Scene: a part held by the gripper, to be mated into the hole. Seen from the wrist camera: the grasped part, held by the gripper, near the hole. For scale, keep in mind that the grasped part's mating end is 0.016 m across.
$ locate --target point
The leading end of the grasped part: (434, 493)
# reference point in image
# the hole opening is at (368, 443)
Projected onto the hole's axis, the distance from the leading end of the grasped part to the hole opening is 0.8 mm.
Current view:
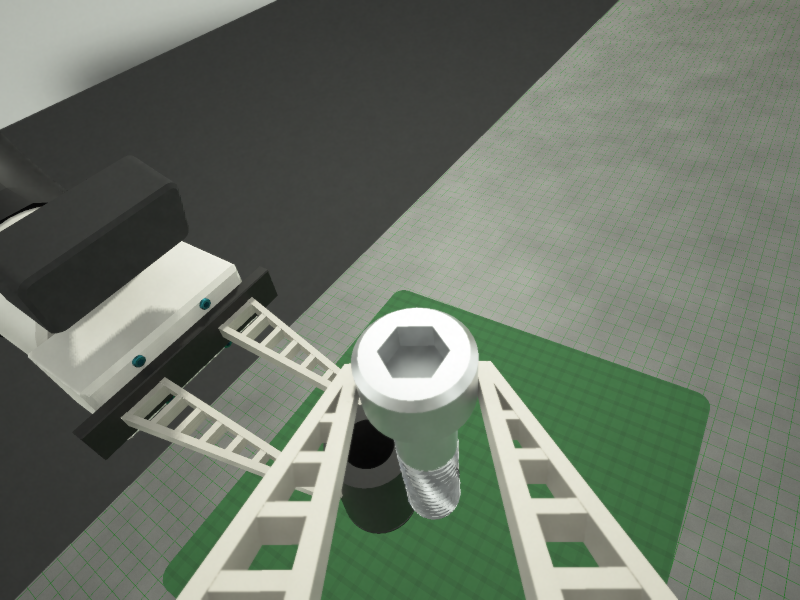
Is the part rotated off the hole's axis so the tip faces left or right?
Right

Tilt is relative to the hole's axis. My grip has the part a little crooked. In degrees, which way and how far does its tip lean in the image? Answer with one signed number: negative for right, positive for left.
-2°

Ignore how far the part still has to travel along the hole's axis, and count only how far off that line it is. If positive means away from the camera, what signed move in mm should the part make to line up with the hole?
+20 mm

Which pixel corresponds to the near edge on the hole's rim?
(371, 468)

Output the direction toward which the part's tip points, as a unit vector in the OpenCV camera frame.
[0.10, 0.67, 0.73]

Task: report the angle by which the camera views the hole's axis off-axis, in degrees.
27 deg

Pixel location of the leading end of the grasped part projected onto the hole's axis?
(367, 442)

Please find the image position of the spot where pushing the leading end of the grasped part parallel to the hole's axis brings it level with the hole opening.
(434, 494)

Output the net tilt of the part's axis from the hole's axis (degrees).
2 deg
